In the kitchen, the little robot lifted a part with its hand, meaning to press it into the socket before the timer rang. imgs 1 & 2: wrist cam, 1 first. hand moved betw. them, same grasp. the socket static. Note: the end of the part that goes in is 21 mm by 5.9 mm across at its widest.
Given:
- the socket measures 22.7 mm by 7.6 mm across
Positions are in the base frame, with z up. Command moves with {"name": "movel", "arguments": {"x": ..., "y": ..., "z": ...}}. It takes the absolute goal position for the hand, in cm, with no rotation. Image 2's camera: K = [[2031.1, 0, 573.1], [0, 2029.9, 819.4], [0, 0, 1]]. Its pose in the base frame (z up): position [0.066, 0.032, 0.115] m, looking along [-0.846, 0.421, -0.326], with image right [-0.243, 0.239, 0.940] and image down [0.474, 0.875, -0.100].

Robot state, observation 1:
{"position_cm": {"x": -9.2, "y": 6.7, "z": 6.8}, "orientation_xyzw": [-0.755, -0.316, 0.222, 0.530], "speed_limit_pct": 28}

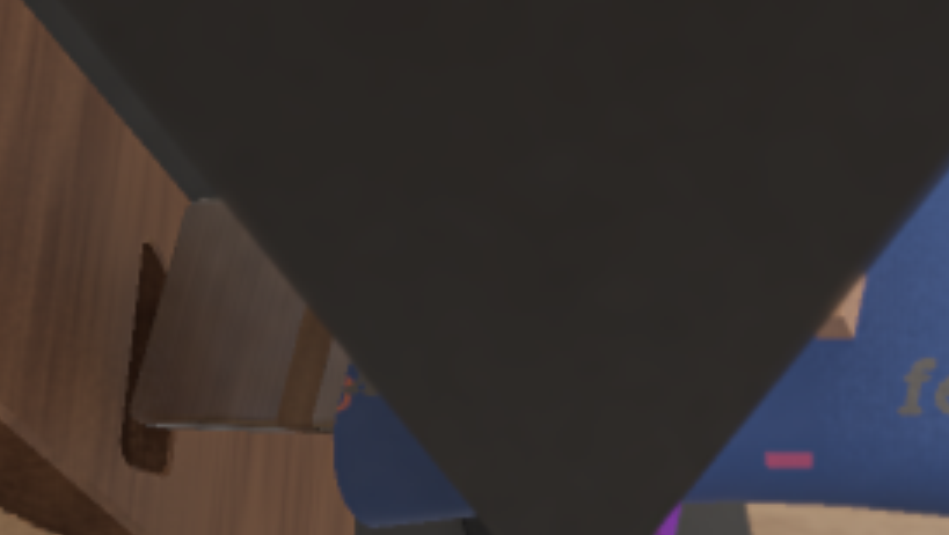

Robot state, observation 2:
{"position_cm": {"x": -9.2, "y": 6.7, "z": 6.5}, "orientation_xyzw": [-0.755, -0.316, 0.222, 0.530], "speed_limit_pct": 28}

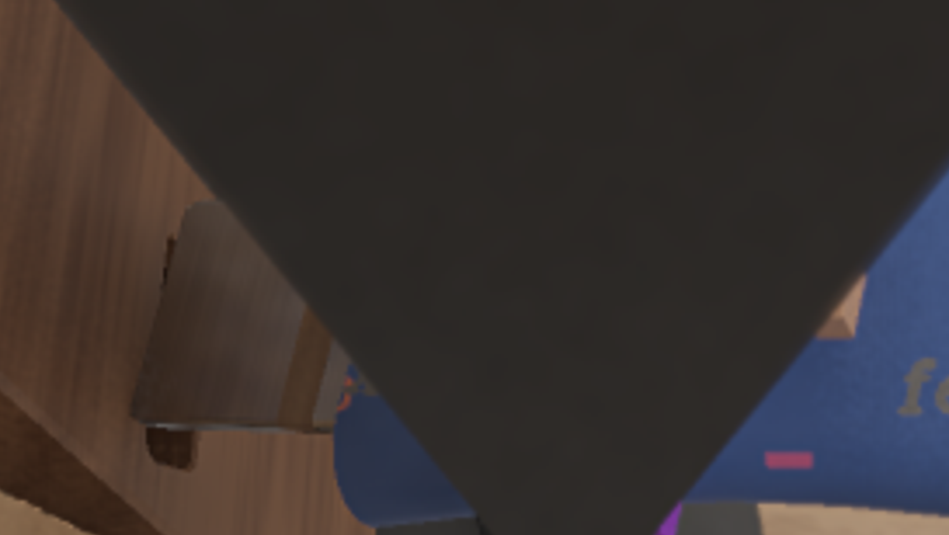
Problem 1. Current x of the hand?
-9.2
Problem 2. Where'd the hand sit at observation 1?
{"x": -9.2, "y": 6.7, "z": 6.8}
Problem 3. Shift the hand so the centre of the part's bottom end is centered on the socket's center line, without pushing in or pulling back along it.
{"name": "movel", "arguments": {"x": -9.5, "y": 7.1, "z": 6.5}}
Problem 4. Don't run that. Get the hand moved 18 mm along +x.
{"name": "movel", "arguments": {"x": -7.4, "y": 6.7, "z": 6.5}}
